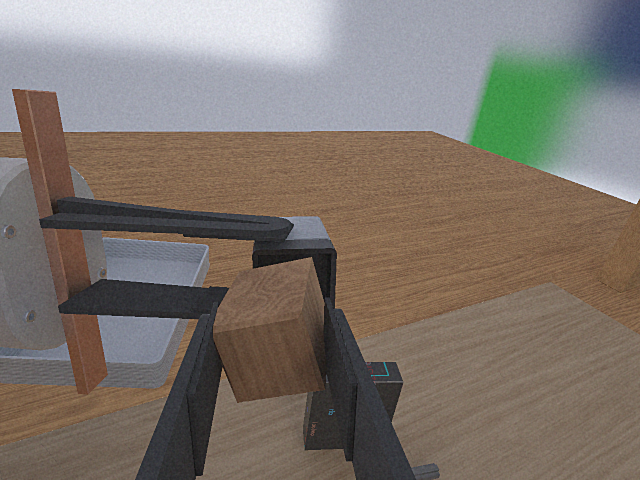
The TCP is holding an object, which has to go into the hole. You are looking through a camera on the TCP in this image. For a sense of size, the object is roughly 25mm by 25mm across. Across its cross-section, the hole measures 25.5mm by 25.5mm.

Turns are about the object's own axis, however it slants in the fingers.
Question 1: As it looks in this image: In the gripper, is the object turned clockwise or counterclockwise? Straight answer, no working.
Counterclockwise
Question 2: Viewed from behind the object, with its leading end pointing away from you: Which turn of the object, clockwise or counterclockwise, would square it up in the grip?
Clockwise
